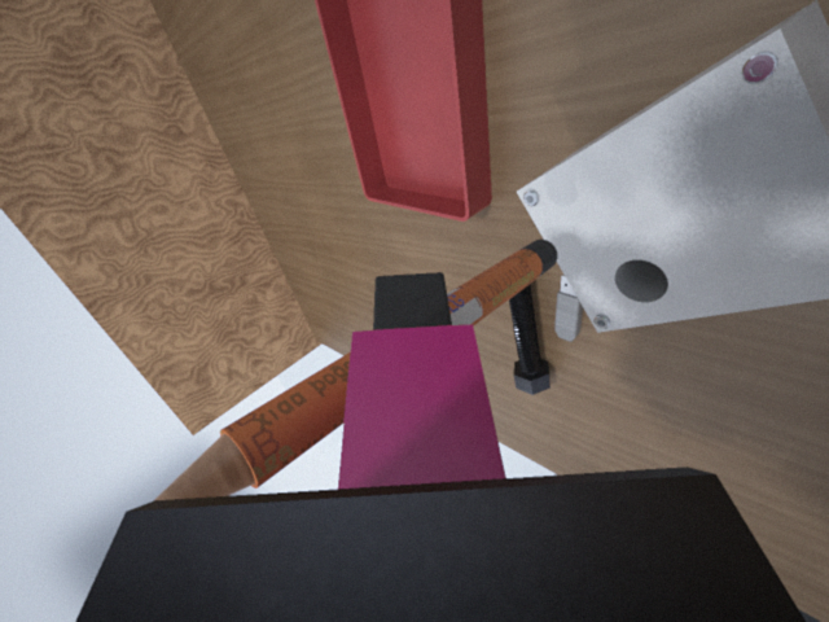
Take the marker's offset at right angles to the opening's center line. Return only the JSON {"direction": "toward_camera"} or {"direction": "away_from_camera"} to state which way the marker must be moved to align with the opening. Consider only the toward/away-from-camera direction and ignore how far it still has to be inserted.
{"direction": "away_from_camera"}

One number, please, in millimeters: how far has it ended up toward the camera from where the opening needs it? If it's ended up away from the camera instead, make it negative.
+2.4 mm

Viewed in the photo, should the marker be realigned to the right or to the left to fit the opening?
Right

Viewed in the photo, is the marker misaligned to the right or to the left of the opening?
Left

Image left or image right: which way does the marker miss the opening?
Image left

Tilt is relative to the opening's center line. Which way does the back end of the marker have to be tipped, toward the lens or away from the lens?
Away from the lens

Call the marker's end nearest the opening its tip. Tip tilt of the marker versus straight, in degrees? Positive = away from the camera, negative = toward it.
+11°

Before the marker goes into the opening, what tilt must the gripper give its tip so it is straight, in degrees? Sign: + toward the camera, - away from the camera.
+11°
